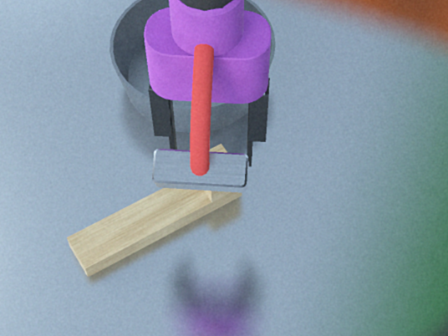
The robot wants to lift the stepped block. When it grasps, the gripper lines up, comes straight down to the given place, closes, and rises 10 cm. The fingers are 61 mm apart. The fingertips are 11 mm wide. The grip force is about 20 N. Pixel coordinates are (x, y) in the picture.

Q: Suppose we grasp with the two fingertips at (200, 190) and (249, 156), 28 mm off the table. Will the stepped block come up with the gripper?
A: Yes
